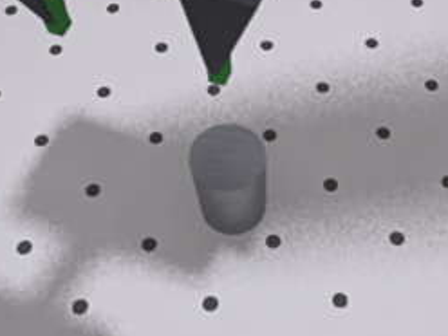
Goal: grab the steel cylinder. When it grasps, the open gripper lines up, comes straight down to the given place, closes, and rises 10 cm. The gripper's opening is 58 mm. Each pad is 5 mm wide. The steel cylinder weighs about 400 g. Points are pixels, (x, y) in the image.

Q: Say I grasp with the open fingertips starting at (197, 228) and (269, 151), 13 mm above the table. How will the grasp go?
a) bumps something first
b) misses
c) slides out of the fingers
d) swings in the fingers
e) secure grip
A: e
